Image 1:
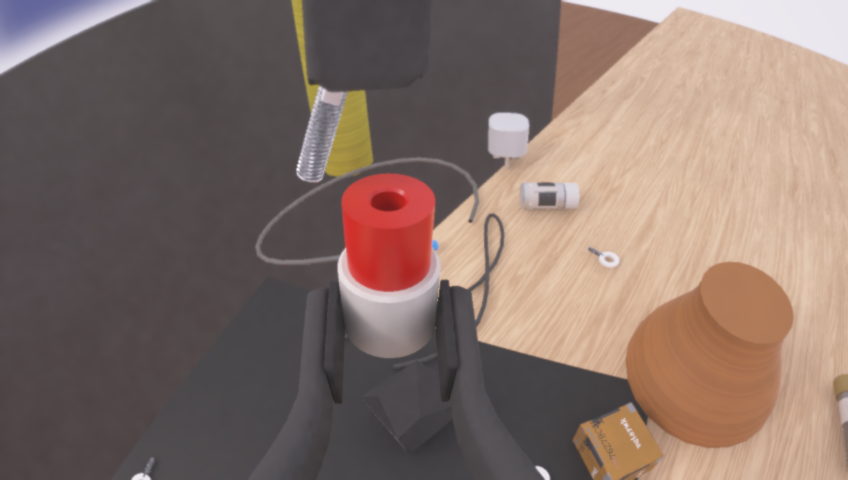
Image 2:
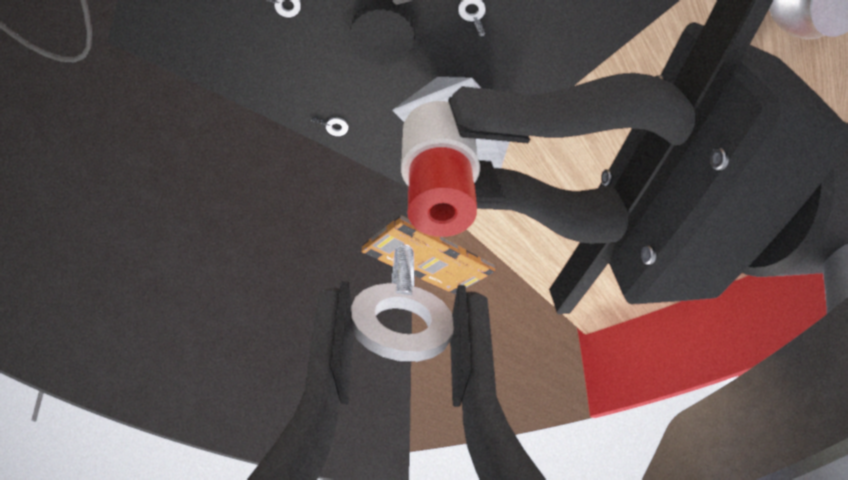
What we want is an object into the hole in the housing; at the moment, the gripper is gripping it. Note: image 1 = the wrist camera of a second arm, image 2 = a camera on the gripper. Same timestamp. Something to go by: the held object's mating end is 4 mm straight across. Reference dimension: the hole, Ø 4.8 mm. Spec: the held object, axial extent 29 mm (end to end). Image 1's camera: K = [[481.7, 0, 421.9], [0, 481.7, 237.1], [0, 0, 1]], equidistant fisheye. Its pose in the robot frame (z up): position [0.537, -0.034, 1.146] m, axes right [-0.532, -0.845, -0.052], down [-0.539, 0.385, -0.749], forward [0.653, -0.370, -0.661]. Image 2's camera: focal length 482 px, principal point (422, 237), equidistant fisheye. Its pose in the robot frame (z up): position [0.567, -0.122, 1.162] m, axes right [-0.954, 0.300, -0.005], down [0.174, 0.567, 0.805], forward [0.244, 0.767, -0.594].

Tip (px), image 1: (309, 175)
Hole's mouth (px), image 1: (388, 199)
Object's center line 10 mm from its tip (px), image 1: (326, 113)
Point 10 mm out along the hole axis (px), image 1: (388, 134)
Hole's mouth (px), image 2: (442, 213)
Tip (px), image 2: (404, 252)
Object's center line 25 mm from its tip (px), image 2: (401, 338)
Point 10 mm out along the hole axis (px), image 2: (444, 256)
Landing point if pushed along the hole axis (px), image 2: (404, 249)
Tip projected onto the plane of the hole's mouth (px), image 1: (309, 179)
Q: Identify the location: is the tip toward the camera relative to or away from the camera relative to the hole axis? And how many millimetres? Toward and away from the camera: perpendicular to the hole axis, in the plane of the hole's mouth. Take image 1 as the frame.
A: Away, 6.3 mm
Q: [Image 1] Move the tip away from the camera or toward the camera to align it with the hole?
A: Toward
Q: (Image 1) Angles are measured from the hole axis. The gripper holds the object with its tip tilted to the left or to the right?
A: The tip is tilted to the left.
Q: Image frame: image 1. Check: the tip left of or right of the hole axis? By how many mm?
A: Left, 10.8 mm
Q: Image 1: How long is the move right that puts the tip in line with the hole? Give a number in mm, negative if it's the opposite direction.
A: +10.8
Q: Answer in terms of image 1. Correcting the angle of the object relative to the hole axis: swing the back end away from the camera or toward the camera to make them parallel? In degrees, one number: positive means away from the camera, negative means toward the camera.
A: -1
